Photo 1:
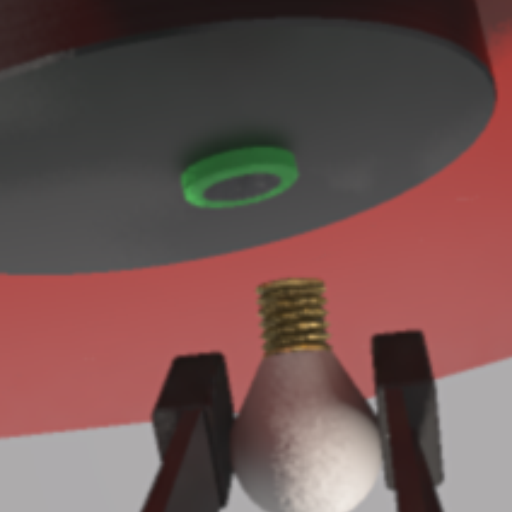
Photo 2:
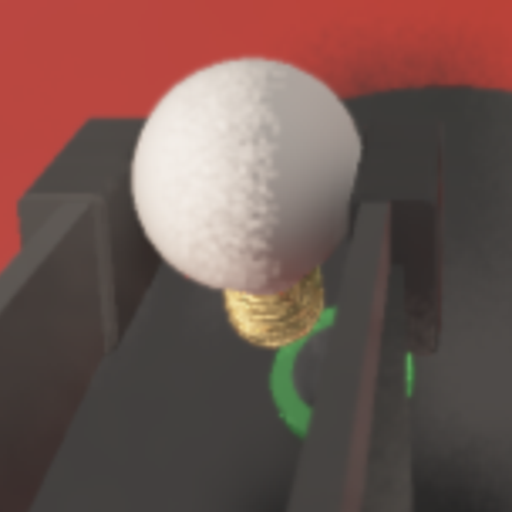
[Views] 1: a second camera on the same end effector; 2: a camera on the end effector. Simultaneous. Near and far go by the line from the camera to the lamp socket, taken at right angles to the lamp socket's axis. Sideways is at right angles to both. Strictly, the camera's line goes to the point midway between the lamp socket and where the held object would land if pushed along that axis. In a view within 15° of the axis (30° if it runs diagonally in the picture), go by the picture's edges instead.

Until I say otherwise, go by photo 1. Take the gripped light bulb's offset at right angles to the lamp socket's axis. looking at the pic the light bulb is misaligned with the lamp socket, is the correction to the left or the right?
to the left

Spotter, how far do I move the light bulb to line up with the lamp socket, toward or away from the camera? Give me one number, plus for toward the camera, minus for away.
-1.6 mm

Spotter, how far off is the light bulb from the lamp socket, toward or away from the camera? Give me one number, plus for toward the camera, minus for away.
+1.6 mm

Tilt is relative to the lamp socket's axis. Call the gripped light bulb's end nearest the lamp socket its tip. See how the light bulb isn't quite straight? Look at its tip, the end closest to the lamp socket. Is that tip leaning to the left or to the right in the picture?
Right

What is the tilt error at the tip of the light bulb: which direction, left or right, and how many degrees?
Right, 6°

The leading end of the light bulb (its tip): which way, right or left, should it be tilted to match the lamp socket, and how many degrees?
Left, 6°
